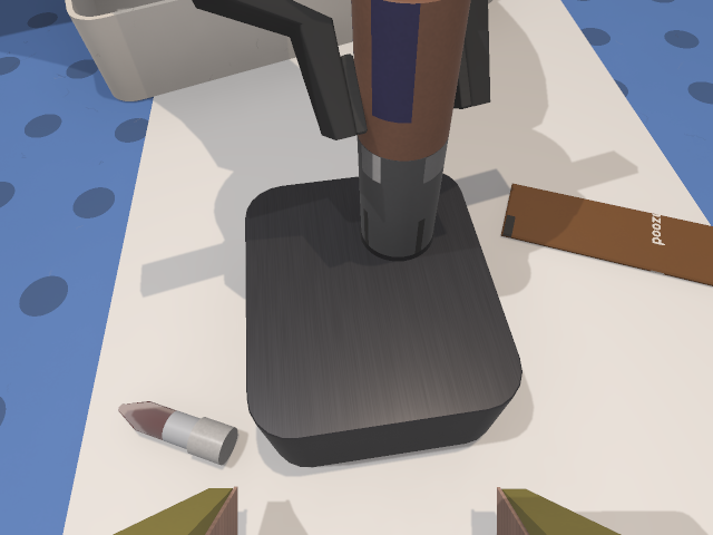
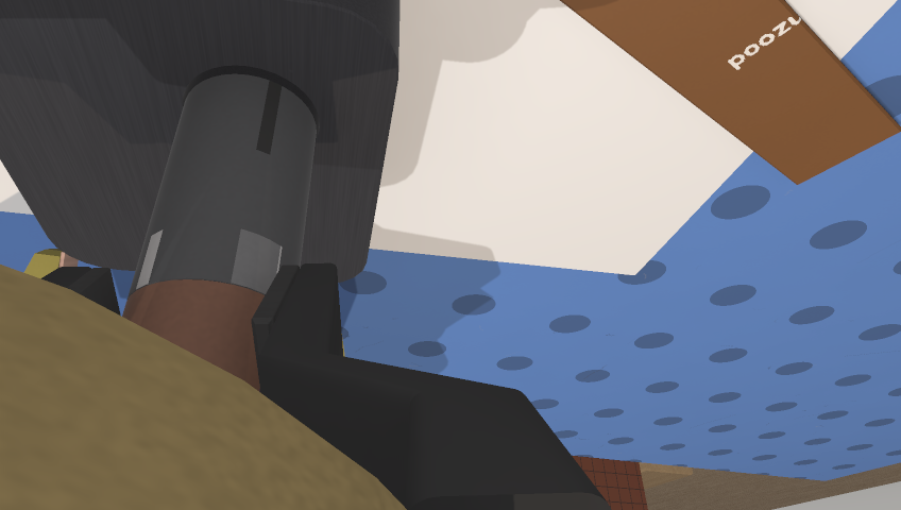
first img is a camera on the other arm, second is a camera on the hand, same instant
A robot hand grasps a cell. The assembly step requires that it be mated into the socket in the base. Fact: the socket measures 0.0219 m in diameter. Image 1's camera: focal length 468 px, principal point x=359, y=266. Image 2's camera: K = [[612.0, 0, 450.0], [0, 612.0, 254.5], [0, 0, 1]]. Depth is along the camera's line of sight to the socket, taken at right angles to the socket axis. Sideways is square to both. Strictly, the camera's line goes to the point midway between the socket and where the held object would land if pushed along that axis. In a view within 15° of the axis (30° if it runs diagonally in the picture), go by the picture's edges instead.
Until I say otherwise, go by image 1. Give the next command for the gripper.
It's lined up and straight, so guide it straight in.

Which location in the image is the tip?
x=397, y=228

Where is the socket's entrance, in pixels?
x=396, y=230

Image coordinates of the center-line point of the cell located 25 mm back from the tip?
x=400, y=165

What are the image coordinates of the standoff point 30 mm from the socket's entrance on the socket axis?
x=401, y=154

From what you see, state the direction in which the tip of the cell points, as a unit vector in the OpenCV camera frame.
[0.03, 0.55, 0.83]

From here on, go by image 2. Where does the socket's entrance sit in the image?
x=252, y=117

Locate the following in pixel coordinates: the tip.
x=252, y=122

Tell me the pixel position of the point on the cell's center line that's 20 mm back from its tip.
x=232, y=219

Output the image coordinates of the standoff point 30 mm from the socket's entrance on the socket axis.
x=222, y=272

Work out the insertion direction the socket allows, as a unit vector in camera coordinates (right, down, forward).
[-0.03, -0.84, 0.54]

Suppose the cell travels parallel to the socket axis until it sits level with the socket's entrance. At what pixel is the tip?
x=253, y=117

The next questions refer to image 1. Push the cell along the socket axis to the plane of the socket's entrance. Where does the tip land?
x=396, y=230
